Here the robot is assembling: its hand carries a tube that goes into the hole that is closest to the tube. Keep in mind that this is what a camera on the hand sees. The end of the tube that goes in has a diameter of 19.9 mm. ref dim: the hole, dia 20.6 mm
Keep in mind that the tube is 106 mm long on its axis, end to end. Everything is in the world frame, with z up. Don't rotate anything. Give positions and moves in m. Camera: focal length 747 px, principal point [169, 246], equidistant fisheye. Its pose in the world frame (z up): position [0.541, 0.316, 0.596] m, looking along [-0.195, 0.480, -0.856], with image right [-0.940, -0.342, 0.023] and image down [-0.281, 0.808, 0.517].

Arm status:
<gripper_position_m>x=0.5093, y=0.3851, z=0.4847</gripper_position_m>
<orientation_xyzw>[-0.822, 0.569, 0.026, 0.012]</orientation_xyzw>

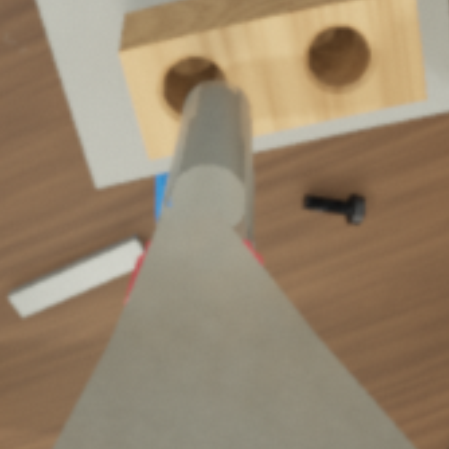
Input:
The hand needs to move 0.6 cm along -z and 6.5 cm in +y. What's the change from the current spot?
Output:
x=0.0000, y=0.0650, z=-0.0060
